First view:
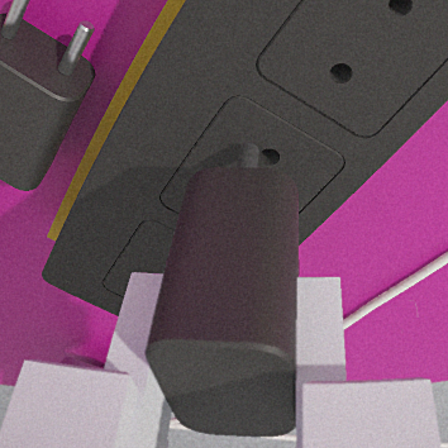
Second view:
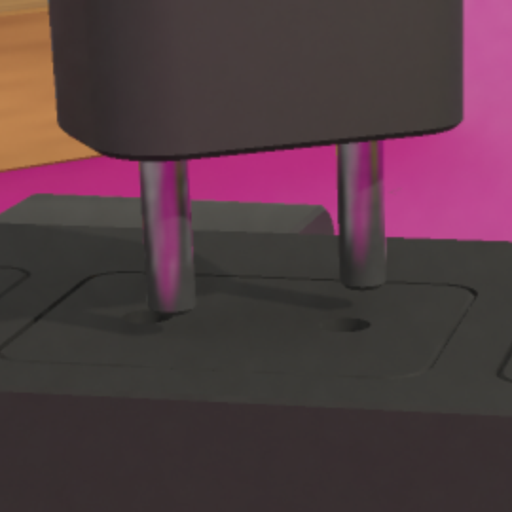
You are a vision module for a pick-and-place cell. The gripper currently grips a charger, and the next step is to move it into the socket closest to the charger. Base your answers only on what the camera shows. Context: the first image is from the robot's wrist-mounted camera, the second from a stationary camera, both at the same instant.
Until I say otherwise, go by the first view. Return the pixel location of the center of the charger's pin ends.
(252, 182)
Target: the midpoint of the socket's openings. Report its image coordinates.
(247, 182)
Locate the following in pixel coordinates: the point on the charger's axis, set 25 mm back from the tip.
(242, 263)
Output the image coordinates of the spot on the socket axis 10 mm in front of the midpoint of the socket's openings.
(243, 211)
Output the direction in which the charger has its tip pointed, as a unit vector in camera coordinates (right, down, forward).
[0.00, -0.59, 0.81]
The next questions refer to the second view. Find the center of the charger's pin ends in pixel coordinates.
(269, 298)
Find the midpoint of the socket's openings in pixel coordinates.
(245, 320)
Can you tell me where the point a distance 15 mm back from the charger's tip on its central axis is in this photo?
(262, 134)
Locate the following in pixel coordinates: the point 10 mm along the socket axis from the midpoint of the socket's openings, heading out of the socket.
(240, 214)
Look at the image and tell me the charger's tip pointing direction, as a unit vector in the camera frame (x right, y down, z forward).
[0.01, 0.91, 0.42]
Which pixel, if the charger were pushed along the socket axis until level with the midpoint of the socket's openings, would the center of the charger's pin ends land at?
(270, 321)
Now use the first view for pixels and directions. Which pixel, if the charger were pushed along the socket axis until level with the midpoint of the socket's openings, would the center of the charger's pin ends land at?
(253, 176)
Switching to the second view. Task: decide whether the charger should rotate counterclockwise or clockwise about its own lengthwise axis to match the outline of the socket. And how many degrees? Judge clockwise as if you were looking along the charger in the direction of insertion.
36 deg clockwise
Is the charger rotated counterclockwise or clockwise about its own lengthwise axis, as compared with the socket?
Counterclockwise
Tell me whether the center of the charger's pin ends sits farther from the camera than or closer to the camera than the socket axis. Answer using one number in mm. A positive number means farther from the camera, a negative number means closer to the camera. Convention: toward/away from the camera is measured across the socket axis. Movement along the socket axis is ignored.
-0.6
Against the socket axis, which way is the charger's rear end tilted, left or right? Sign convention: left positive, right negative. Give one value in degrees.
0
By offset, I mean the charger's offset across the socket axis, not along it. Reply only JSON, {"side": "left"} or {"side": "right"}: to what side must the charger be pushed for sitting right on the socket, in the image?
{"side": "left"}
